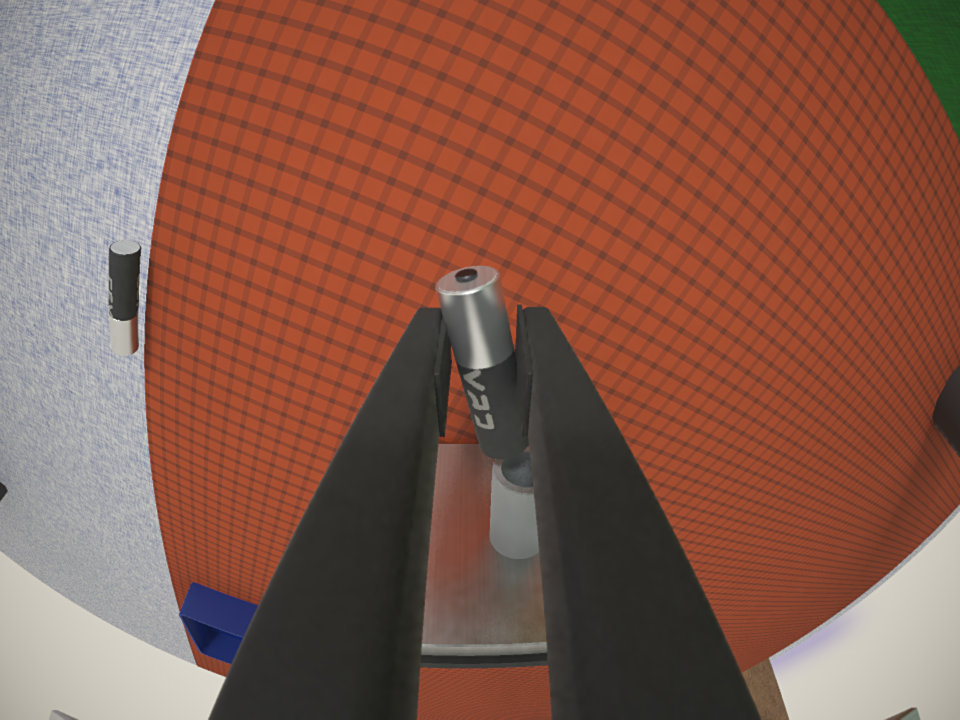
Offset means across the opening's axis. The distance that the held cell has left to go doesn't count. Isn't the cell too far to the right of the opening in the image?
No
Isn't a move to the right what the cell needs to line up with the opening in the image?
Yes
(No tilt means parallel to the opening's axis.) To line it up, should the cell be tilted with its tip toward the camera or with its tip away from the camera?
Tilt it 3° with its tip toward the camera.
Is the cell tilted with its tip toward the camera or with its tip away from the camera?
It's tilted 3° with its tip away from the camera.
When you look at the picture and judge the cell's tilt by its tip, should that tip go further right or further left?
The tip should go further left.
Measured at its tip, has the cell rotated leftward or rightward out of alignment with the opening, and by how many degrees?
Rightward, 11°
